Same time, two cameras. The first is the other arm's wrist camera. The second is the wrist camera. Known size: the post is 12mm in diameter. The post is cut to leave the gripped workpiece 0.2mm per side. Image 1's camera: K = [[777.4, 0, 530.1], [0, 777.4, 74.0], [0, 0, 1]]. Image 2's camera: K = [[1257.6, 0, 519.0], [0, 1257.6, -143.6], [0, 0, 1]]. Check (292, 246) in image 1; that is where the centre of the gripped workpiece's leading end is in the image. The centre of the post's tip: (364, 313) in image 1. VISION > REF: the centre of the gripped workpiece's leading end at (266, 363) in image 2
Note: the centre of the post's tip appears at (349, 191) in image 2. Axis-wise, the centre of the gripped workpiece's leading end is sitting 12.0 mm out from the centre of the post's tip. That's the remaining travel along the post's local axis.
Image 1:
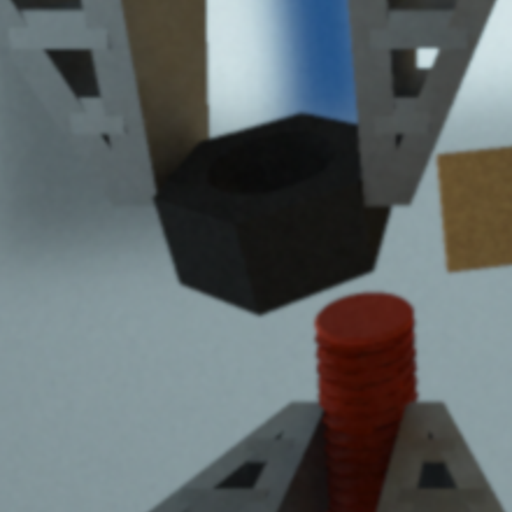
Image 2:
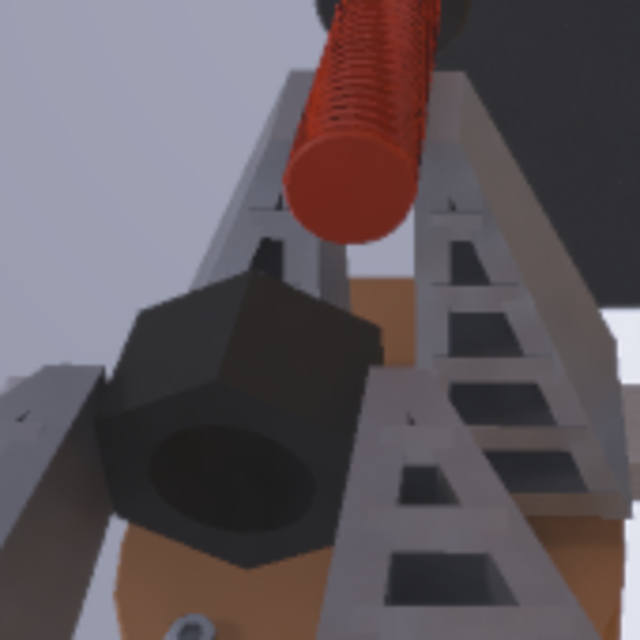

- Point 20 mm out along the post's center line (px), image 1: (357, 149)
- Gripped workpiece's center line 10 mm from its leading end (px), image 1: (273, 162)
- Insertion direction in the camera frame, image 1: [0.00, 0.98, 0.19]
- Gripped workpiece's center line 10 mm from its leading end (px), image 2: (232, 478)
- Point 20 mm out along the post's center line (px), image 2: (314, 346)
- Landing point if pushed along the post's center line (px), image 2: (292, 270)
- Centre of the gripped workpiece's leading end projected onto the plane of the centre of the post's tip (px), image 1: (299, 351)
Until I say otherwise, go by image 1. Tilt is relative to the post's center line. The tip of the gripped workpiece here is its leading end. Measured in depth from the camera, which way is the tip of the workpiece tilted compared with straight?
Away from the camera
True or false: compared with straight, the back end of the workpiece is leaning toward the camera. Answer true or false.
true
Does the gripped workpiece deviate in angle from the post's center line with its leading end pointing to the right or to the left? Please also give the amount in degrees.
Right, 7.4 deg
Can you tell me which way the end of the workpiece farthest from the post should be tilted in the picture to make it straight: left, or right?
Right
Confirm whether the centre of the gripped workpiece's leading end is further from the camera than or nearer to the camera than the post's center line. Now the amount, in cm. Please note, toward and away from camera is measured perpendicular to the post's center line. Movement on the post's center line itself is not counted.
Nearer, 0.65 cm
